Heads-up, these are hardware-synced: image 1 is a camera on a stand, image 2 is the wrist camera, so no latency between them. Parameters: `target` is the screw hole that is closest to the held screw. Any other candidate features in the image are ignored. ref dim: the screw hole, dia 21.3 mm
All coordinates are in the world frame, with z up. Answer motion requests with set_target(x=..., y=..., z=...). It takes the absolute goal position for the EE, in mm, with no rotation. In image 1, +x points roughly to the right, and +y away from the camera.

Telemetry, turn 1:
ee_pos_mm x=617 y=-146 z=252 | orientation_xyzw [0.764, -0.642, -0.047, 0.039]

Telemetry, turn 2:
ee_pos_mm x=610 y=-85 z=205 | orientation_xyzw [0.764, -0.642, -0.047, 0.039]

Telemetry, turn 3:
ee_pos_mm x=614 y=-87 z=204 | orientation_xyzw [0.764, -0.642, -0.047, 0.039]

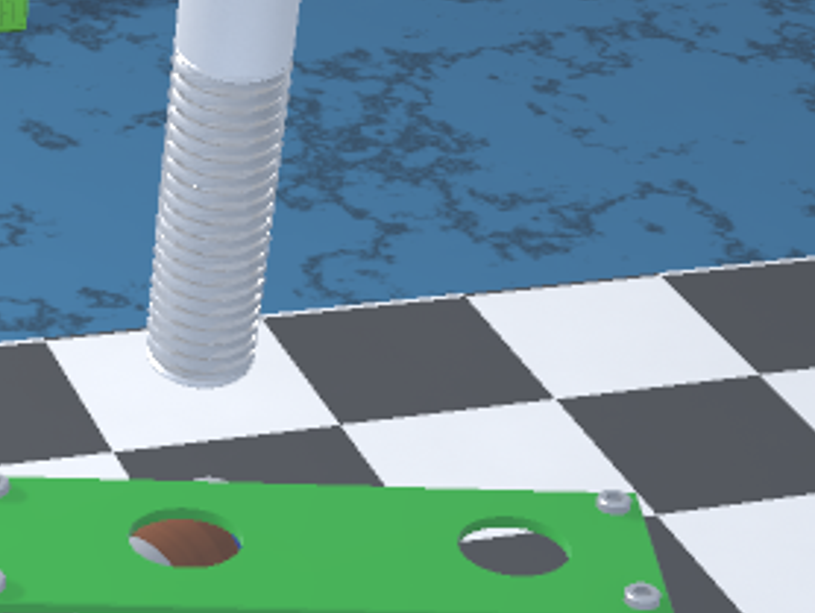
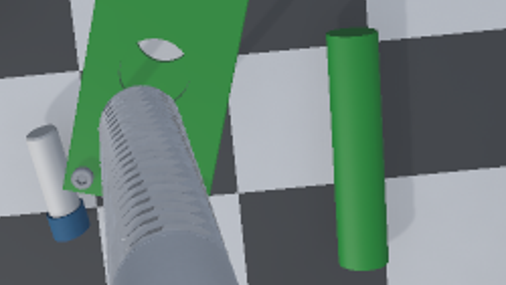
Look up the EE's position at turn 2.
x=610 y=-85 z=205

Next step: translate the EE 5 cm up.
set_target(x=614, y=-87, z=254)
